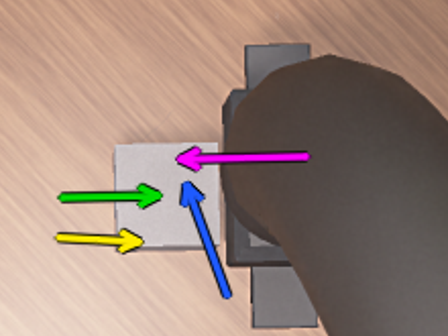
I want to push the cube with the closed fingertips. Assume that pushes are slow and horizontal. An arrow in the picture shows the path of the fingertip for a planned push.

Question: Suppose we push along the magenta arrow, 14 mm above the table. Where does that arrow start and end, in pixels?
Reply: From (306, 156) to (180, 159)

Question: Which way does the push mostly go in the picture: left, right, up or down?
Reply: left

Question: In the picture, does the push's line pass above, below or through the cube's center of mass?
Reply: Above it

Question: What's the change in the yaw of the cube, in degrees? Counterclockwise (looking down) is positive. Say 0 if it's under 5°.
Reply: 15
